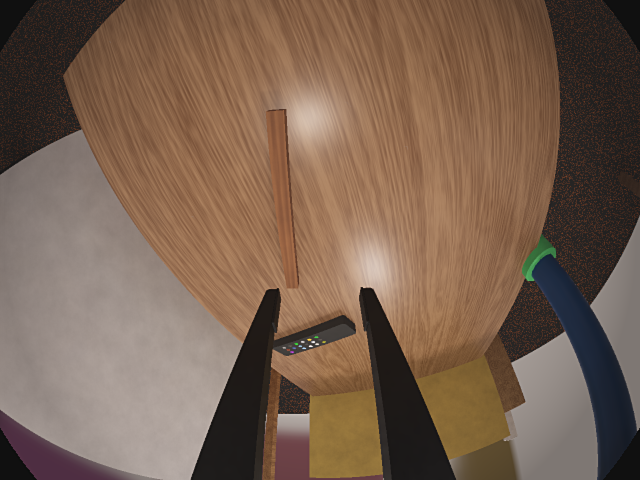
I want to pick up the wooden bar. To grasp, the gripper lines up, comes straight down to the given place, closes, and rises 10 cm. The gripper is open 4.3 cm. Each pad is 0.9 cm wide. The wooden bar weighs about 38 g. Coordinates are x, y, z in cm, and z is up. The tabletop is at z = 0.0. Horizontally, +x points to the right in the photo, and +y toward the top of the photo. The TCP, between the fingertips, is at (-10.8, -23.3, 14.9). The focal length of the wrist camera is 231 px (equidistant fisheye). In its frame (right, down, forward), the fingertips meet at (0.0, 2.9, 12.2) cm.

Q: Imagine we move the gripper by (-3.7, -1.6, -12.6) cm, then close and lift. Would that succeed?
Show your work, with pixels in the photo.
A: Open fingertips: (261, 207) and (303, 205)
Their height above the table: 2.3 cm
Way in: clear.
Between the pads: nothing. They close 0.6 cm short of it.
Answer: No

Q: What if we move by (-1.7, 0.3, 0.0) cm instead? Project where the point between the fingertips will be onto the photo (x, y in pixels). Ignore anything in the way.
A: (287, 289)

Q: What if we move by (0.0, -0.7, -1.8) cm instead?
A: (319, 278)
